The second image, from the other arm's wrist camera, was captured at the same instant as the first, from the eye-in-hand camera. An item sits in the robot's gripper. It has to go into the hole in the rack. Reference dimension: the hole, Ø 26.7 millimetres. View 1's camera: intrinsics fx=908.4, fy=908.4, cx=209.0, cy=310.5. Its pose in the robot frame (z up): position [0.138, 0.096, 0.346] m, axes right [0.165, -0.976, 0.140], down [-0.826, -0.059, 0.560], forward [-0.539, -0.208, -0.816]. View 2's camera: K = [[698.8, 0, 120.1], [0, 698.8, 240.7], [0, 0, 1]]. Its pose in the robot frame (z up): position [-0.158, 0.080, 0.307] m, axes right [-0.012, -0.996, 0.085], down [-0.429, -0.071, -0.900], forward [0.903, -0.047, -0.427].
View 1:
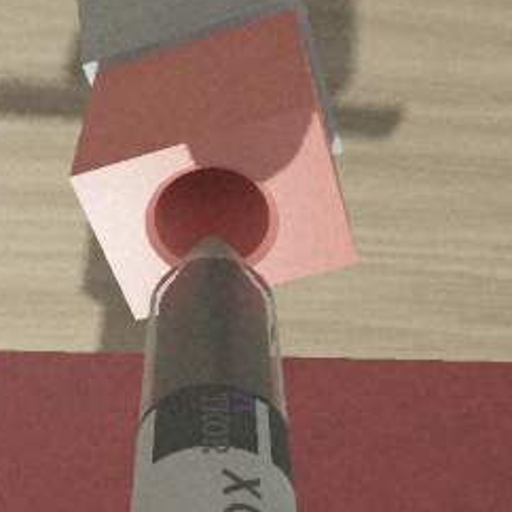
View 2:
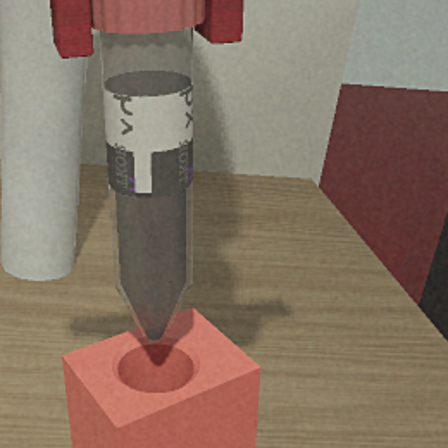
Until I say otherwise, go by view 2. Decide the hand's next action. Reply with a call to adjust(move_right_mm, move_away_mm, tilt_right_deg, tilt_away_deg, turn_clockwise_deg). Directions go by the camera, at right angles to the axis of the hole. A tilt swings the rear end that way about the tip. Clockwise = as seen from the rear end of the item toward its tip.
adjust(0.1, -0.5, 0, 0, 0)
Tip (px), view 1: [212, 248]
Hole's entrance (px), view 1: [211, 223]
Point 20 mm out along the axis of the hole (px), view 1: [212, 274]
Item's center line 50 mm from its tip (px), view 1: [212, 405]
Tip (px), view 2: [154, 337]
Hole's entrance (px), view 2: [155, 363]
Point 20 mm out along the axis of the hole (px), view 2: [154, 315]
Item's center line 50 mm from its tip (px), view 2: [151, 205]
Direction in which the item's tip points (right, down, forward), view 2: [0.05, 0.87, 0.49]
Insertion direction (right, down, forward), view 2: [0.05, 0.87, 0.49]
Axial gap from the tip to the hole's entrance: 10.8 mm
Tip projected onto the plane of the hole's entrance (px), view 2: [155, 362]
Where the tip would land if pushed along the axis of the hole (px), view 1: [212, 222]
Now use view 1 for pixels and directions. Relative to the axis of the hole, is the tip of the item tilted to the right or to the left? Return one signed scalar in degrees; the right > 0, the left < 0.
0.0
